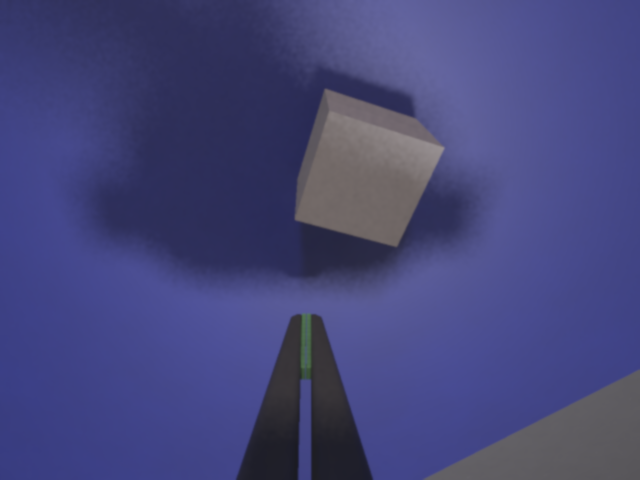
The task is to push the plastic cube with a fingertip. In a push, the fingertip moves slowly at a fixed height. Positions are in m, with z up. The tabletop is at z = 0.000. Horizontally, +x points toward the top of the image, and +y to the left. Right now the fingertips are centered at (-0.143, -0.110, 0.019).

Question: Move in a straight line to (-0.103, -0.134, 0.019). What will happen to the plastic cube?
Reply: It slides, and turns counterclockwise by about 25° (seen from above).
